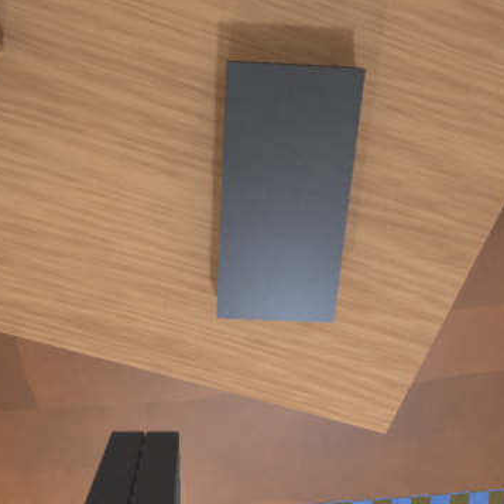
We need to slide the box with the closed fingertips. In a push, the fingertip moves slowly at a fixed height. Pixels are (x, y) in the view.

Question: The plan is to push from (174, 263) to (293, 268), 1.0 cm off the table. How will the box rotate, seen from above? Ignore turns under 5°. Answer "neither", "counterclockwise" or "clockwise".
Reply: counterclockwise
